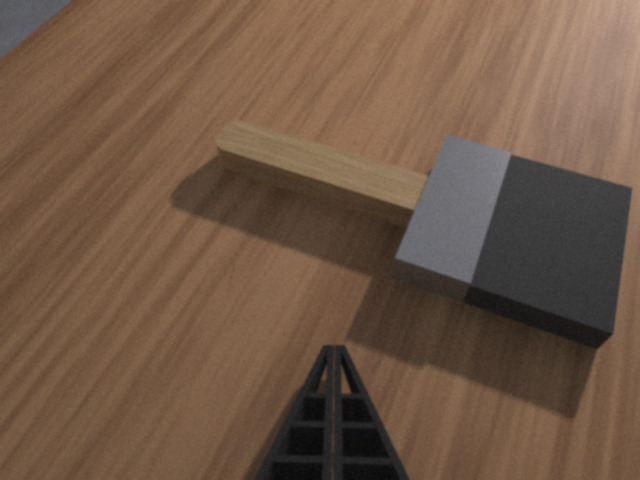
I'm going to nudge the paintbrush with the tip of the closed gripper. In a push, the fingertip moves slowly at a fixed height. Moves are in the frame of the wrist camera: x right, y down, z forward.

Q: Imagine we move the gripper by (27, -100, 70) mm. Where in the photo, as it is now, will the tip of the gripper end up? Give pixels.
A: (389, 95)

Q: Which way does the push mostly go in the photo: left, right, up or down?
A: up

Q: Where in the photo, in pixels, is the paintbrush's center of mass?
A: (447, 210)

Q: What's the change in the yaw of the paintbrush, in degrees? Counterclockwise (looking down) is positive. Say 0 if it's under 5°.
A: -42
